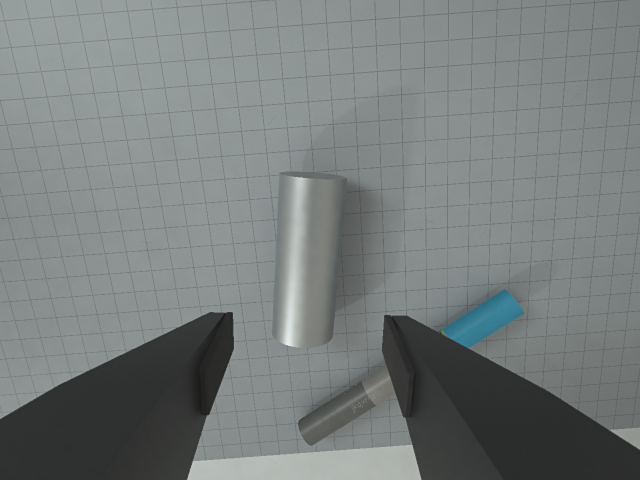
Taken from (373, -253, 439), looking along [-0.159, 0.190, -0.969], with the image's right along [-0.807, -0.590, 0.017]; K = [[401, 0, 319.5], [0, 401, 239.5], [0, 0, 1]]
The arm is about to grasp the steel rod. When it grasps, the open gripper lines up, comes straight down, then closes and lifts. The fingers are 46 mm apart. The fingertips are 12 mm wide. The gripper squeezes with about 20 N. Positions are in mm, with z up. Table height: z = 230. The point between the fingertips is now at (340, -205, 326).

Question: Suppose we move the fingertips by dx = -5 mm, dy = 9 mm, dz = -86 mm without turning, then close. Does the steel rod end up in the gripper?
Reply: Yes
